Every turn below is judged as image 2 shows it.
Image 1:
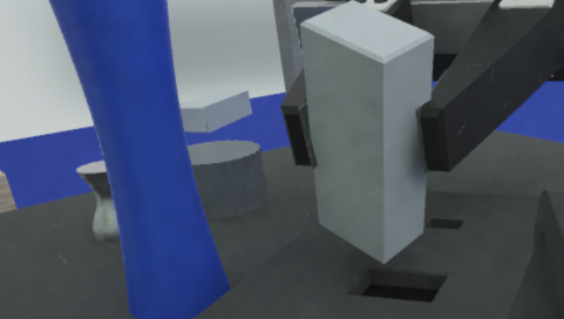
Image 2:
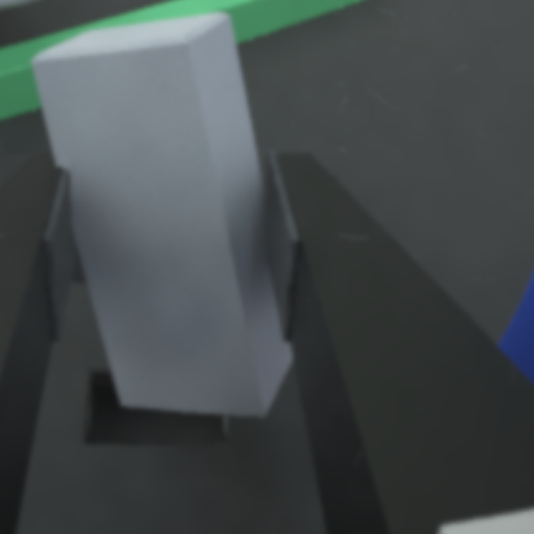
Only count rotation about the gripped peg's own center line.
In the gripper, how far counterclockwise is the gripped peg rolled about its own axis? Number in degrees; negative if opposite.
-23
